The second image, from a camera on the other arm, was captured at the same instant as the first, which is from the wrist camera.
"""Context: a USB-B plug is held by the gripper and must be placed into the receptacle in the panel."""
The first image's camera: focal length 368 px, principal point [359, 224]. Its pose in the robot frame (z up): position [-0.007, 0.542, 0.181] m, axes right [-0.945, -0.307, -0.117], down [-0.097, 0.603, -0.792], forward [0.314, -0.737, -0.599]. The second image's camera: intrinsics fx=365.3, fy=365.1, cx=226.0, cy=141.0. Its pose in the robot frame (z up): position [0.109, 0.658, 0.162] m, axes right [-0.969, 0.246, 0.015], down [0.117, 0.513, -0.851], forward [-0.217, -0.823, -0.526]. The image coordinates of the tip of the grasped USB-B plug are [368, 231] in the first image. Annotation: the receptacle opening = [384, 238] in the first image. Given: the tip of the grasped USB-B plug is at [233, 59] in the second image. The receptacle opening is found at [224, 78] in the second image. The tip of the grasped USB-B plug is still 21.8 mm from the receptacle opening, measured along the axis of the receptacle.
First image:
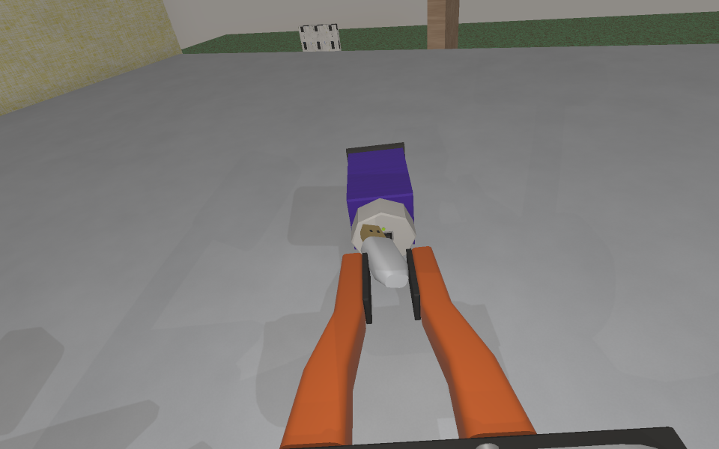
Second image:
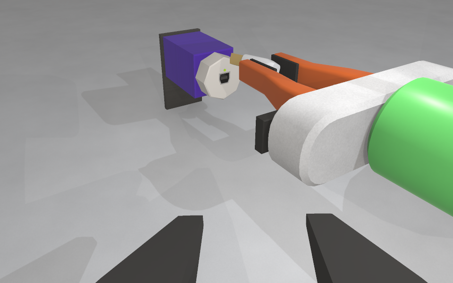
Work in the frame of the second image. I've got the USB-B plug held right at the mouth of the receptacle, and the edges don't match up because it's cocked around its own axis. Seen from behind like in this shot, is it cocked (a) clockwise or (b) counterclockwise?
a

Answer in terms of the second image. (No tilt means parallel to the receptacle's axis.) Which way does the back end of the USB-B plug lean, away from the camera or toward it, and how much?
Away from the camera, 12 degrees.

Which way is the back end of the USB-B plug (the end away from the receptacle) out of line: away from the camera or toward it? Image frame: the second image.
Away from the camera

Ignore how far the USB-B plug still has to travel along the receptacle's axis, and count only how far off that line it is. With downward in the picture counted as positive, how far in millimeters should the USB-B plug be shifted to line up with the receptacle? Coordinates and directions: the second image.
+15 mm

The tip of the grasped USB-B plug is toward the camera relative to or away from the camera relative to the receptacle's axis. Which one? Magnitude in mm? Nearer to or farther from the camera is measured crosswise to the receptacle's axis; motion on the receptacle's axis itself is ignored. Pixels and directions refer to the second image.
toward, 19 mm

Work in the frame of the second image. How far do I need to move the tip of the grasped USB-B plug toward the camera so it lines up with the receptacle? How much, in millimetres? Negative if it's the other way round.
-19

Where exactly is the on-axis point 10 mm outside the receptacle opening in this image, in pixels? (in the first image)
[385, 250]

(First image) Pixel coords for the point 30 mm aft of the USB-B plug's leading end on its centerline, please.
[391, 271]

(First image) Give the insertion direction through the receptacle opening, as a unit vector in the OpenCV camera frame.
[-0.01, -0.60, 0.80]

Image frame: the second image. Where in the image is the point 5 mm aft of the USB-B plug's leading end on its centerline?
[238, 60]

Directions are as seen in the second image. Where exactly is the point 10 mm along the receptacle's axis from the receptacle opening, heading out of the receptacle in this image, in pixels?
[231, 82]

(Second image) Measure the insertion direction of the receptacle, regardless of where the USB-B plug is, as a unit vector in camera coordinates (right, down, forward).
[-0.54, -0.45, 0.71]

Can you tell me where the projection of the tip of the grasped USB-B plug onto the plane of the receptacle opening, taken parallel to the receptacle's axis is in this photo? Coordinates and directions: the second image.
[217, 50]

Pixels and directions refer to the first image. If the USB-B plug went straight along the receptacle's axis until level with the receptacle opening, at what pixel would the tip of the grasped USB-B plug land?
[367, 204]
